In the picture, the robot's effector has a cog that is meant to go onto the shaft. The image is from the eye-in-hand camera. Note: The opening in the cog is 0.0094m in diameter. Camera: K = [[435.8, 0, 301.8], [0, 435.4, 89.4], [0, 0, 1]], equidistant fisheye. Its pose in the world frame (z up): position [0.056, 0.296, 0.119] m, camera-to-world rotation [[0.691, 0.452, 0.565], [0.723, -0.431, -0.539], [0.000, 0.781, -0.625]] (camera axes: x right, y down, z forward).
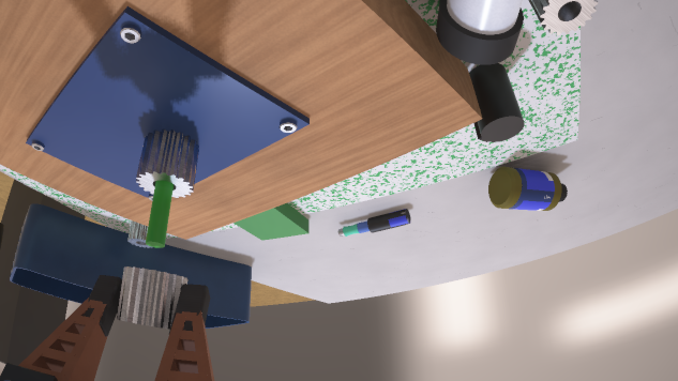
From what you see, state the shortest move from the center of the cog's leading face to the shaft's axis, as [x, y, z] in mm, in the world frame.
[-0.9, -2.0, 0.0]
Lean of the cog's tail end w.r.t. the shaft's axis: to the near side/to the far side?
far side
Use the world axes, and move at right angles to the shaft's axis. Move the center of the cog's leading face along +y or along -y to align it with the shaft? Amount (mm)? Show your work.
Move right ≈ -1.7 mm, along [0.89, 0.45, 0.00]
Move to the far side ≈ 1.3 mm, along [0.45, -0.89, 0.00]
y: -1.7 × 0.45 + 1.3 × -0.89 = -1.9 mm
So: -y, 1.9 mm
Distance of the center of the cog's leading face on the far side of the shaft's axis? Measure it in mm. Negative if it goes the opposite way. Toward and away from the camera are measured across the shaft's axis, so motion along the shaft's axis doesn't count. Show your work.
Leading end at (155, 273), shaft at (155, 244)
Gap along the axis ≈ 11.1 mm
Pushed straight on, it lands at (159, 244)
Its miss has a component of 1.0 px to the near side
Scale that way ≈ 0.77 px/mm
Offset = 1.0 / 0.77 = 1.3 mm
So: -1.3
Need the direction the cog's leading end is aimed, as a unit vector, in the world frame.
[-0.05, 0.12, -0.99]
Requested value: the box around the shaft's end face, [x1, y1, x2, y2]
[145, 241, 164, 247]
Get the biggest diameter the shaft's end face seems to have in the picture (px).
19 px
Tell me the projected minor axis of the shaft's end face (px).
5 px
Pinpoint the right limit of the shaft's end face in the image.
(164, 246)
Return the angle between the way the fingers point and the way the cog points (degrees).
35°
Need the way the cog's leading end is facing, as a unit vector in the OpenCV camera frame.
[0.05, -0.85, 0.53]
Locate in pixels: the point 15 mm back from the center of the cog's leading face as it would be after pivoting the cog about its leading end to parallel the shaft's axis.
(151, 314)
